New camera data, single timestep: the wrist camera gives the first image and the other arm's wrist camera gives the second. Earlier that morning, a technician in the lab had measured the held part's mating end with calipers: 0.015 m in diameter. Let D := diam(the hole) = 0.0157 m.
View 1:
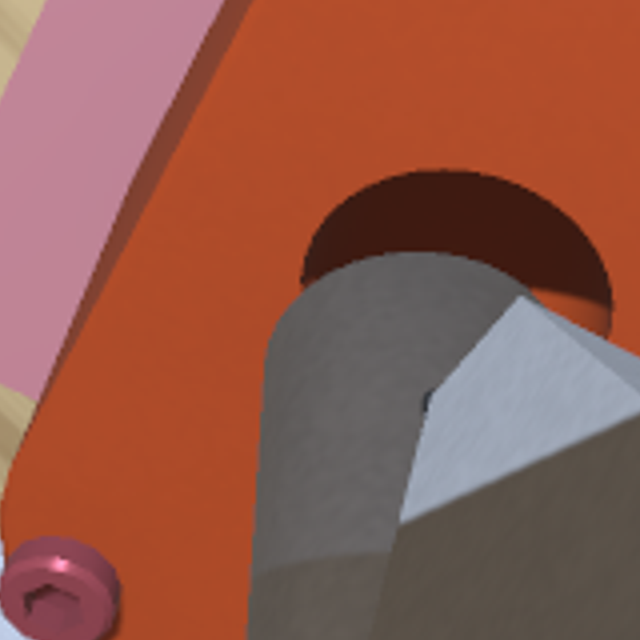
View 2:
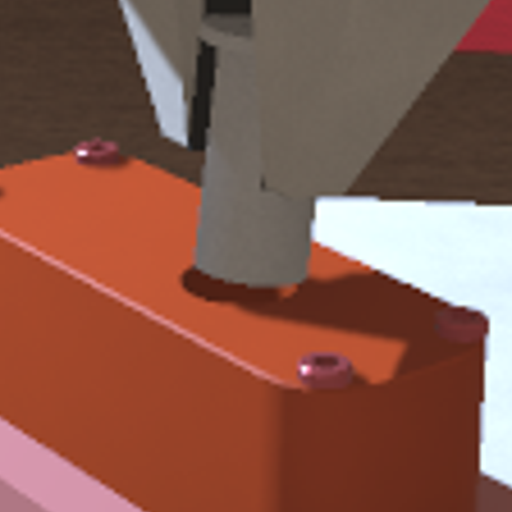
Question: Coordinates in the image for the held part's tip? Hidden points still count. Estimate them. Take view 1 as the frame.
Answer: (416, 372)
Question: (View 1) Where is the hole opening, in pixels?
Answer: (455, 300)
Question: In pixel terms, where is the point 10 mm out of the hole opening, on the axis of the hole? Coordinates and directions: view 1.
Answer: (431, 435)
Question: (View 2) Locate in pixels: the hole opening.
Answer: (238, 281)
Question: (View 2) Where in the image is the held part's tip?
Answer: (250, 268)
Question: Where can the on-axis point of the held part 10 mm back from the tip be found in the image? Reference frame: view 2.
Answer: (259, 194)
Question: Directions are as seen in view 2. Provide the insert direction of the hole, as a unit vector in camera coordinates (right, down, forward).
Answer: [-0.01, 0.96, 0.28]
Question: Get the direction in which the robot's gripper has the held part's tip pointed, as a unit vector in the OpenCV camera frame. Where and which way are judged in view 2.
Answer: [-0.11, 0.98, 0.17]
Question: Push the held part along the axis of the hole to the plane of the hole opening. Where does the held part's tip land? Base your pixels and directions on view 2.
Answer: (250, 288)
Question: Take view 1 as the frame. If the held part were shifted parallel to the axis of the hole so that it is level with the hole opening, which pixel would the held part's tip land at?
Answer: (423, 335)
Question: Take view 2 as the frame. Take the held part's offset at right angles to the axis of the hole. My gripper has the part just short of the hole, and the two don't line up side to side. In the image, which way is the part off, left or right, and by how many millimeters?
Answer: Right, 1.5 mm
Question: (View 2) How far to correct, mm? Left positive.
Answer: 1.5 mm
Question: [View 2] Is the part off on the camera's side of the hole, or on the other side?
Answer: the camera's side
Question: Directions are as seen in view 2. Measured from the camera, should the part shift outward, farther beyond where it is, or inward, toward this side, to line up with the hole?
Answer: Outward
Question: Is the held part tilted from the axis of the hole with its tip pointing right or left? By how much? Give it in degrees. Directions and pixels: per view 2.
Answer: left, 5 deg
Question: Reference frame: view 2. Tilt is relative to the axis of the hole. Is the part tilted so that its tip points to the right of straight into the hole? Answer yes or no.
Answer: no
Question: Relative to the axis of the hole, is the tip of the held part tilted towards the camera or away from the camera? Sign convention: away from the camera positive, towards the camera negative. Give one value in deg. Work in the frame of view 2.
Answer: -6
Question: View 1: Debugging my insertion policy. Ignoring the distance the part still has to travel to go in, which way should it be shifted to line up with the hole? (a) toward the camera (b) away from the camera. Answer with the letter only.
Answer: a
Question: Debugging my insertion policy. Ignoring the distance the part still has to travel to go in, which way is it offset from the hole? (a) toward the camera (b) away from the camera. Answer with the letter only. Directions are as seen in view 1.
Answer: b
